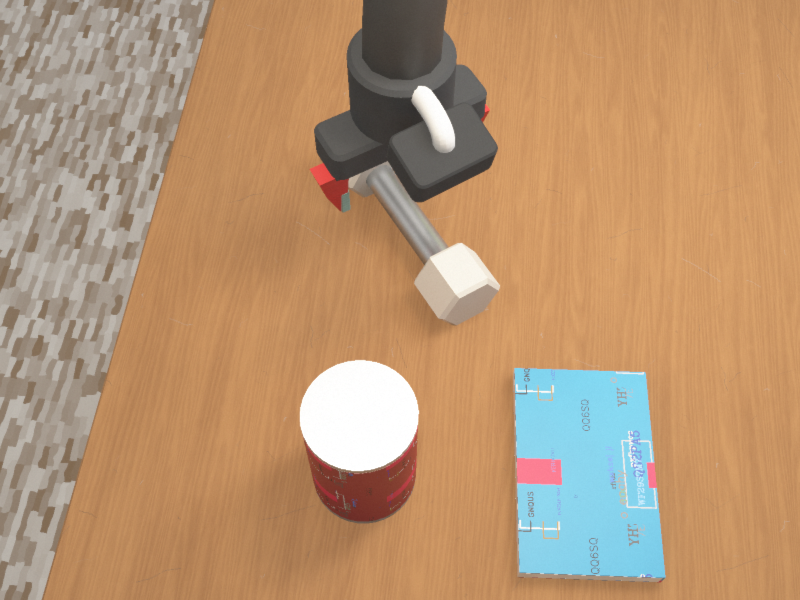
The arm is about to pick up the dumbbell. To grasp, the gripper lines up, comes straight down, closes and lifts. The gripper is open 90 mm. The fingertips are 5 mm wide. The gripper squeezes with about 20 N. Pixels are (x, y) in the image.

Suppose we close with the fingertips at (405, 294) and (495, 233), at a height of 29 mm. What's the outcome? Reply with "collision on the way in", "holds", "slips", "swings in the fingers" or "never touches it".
slips
